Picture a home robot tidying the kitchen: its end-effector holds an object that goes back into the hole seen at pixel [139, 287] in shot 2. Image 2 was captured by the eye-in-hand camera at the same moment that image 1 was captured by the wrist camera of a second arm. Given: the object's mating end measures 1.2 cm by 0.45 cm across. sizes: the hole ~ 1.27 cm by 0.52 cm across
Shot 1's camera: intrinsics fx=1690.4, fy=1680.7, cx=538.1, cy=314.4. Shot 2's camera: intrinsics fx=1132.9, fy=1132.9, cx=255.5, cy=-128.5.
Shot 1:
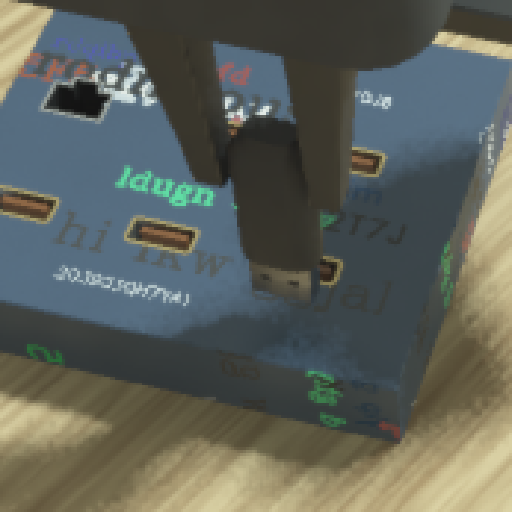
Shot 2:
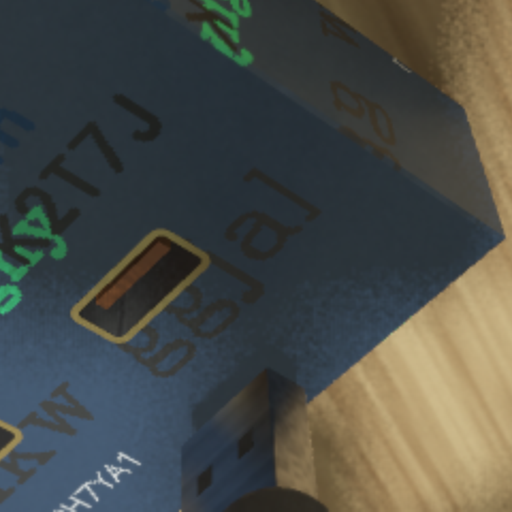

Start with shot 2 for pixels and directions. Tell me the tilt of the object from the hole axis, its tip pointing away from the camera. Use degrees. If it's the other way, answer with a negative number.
2
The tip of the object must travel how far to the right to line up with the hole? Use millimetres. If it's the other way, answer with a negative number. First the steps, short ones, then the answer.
Tip at (242, 416), hole at (139, 287)
Gap along the axis ≈ 8.7 mm
Pushed straight in, it lands at (240, 337)
Its miss has a component of 101.9 px to the right
Scale that way ≈ 10.68 px/mm
Offset = 101.9 / 10.68 = 9.5 mm
Final answer: -9.5
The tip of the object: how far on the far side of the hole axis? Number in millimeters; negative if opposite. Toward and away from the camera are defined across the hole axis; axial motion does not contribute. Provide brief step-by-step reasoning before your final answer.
Shot 2: tip at (242, 416), hole at (139, 287)
Shot 1: tip at (286, 288), hole at (305, 266)
Let g be the gap along the axis, d the offset away from shot 2's camera, and s the offset to the right in shot 2
s ≈ 9.5 mm
In shot 2 it looks 10.2 mm out along the axis: 0.72 g + 0.7 d - 0.04 s = 10.2
In shot 1 it looks -4.1 mm across the axis (right is positive): -0.98 d + 0.22 s = -4.1
Solving: g = 8.6 mm, d = 6.3 mm
Final answer: 6.3
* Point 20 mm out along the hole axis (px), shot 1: (295, 203)
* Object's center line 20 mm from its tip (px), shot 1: (279, 223)
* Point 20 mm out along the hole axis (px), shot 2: (124, 486)
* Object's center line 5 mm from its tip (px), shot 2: (245, 466)
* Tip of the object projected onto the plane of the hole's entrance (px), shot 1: (290, 314)
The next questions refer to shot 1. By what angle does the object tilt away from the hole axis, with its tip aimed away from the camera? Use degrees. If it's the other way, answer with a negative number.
1
